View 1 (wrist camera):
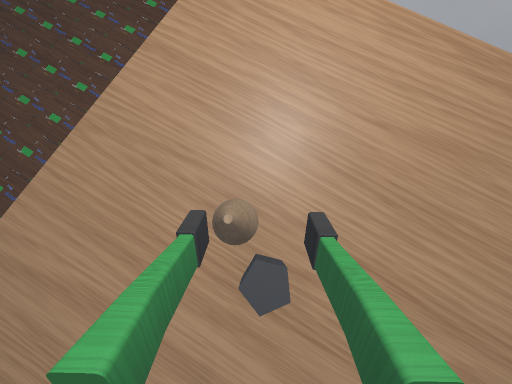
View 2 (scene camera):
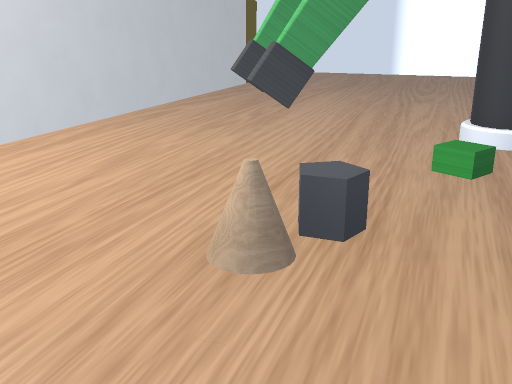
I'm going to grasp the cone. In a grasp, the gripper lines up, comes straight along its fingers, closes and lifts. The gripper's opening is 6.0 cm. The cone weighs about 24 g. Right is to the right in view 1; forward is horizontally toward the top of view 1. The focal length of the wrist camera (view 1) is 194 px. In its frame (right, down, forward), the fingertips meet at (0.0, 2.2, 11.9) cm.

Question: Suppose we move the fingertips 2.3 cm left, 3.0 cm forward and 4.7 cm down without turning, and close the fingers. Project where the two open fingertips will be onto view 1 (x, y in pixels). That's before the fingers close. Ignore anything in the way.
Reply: (196, 192) and (264, 193)

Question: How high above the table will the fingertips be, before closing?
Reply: 4.2 cm

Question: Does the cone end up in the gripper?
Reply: No

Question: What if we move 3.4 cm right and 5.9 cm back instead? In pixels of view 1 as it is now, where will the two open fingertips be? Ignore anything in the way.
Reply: (264, 333) and (372, 336)

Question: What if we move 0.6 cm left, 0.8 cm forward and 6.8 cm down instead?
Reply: (220, 218) and (281, 219)
